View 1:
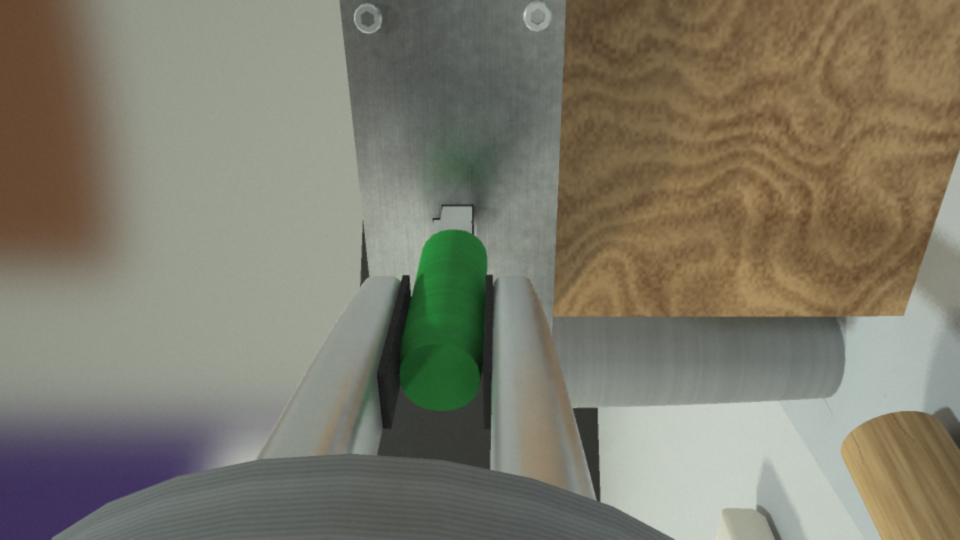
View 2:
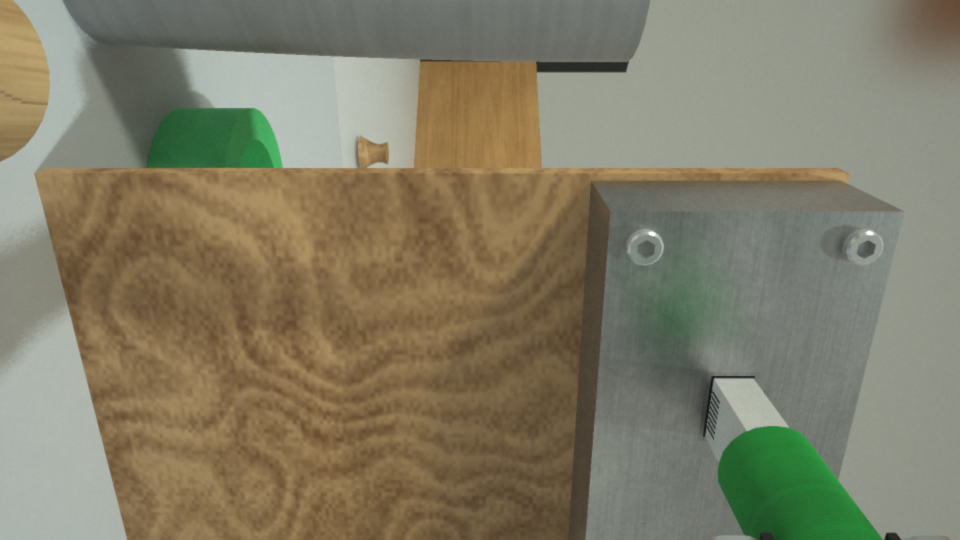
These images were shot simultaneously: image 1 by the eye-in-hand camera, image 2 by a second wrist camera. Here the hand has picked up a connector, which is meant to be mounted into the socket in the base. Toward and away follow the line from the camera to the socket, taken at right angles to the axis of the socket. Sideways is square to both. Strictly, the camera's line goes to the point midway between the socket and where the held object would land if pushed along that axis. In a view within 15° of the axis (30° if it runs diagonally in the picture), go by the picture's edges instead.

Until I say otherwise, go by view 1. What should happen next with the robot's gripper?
It's lined up and straight, so slide it straight in.
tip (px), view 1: [458, 229]
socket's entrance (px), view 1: [458, 228]
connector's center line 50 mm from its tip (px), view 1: [442, 357]
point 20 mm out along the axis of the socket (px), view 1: [453, 270]
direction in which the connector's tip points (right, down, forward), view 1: [0.02, -0.48, 0.88]
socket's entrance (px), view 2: [728, 407]
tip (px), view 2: [728, 407]
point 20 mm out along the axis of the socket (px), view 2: [777, 486]
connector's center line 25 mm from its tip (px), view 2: [792, 511]
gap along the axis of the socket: 0.2 mm
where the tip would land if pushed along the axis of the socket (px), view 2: [728, 407]
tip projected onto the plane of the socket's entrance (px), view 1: [458, 228]
